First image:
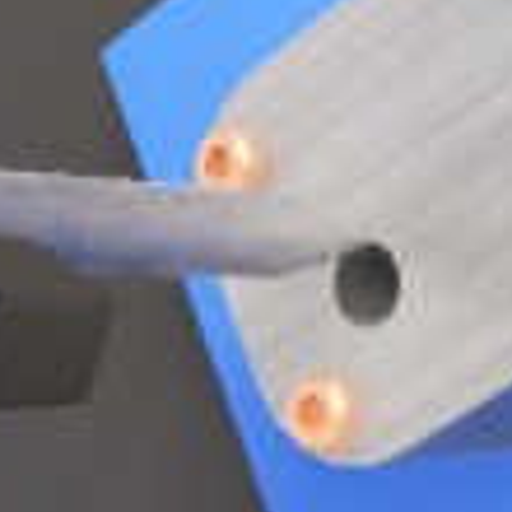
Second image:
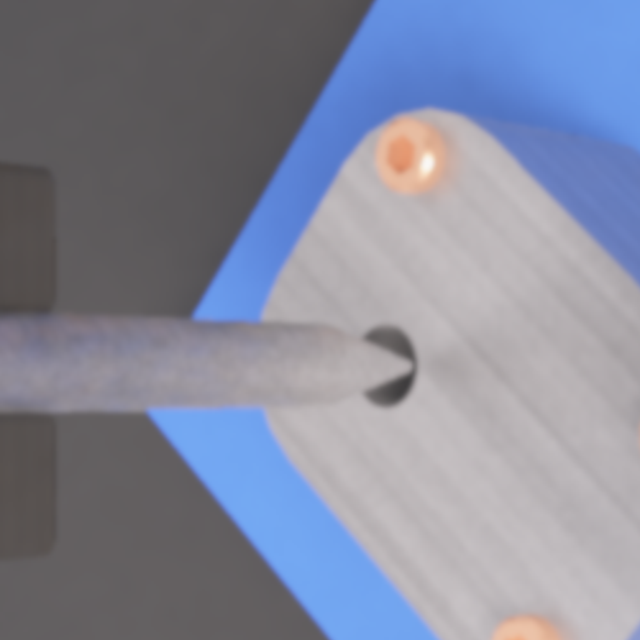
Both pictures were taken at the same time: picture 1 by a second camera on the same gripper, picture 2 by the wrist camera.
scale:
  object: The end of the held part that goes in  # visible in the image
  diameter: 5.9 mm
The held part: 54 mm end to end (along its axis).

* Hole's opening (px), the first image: (366, 284)
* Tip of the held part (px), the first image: (367, 239)
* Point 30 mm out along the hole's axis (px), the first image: (10, 283)
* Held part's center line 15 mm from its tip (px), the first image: (205, 231)
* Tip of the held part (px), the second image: (407, 366)
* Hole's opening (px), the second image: (385, 365)
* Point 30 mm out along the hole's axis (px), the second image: (44, 362)
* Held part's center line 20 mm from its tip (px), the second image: (196, 364)
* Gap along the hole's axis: 1.4 mm
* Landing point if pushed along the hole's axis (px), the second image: (420, 366)
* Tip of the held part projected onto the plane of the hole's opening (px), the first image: (380, 239)
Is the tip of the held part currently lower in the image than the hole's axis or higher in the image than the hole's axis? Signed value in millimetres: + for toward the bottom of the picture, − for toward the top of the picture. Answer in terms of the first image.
-3.2
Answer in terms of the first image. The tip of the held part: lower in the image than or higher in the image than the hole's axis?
Higher
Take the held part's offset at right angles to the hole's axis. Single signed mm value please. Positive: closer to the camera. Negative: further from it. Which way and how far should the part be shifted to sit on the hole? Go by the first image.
-1.3
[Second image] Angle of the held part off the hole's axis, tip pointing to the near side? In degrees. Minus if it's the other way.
-1
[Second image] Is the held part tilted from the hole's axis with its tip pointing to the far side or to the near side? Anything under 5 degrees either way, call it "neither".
neither
